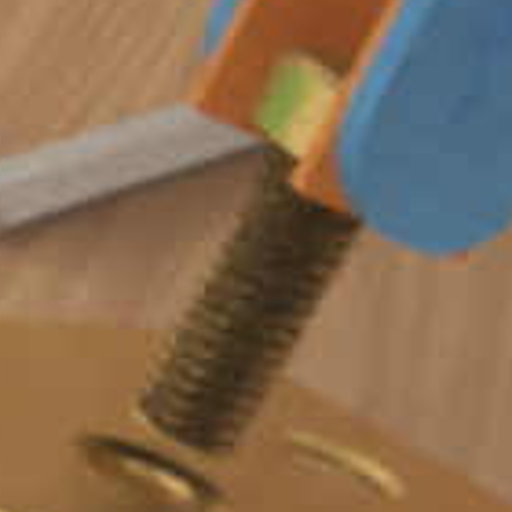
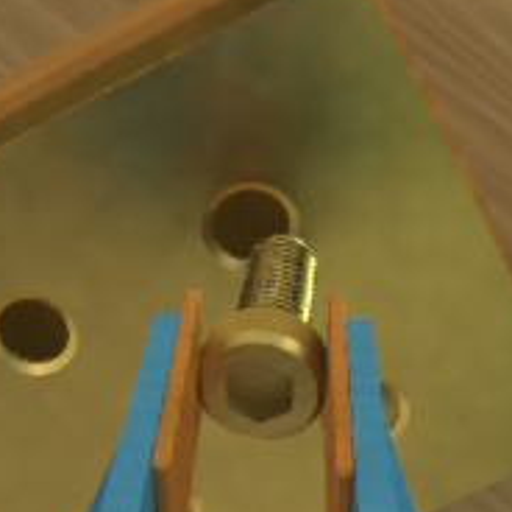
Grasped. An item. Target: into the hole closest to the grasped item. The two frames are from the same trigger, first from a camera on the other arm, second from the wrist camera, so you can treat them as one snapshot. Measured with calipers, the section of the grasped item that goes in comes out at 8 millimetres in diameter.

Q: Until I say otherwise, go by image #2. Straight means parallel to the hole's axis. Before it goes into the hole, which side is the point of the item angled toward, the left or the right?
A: It's angled toward the right.
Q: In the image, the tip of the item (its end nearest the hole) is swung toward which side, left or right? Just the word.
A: right
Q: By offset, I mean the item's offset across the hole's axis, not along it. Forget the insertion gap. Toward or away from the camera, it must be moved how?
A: Toward the camera
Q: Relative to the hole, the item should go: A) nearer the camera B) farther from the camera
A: A
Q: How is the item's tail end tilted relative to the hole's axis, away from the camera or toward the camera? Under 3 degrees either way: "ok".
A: ok
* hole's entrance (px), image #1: x=151, y=473
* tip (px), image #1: x=181, y=433
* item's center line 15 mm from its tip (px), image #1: x=287, y=244
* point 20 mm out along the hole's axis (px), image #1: x=276, y=193
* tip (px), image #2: x=283, y=264
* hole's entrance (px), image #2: x=250, y=228
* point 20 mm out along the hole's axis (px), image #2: x=257, y=313
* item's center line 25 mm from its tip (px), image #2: x=261, y=380
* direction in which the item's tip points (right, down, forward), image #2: [0.05, -0.24, 0.97]
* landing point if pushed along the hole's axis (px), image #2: x=282, y=256
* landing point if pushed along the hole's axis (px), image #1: x=169, y=460
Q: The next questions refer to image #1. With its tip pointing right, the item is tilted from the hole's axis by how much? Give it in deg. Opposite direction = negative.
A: -5
